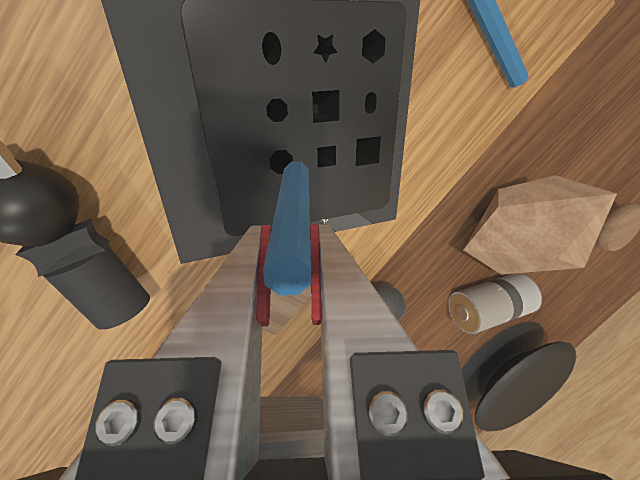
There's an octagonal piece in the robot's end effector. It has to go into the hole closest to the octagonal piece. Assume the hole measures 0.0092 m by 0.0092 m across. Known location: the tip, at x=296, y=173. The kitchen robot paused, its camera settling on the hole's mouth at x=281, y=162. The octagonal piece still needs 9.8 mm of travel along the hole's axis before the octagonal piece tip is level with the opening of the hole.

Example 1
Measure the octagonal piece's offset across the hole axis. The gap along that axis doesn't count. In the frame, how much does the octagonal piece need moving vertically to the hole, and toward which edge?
1.9 mm, toward the top edge
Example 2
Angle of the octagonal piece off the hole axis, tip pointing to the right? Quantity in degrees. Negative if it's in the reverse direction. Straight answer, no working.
18.5
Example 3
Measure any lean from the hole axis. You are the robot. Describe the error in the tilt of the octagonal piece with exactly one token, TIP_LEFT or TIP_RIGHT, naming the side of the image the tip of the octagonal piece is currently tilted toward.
TIP_RIGHT
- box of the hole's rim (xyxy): [269, 150, 293, 174]
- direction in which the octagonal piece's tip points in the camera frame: [-0.03, -0.49, 0.87]
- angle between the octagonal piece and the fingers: 33.3 degrees
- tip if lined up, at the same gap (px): x=288, y=169
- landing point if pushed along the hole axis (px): x=289, y=166
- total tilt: 18.5 degrees
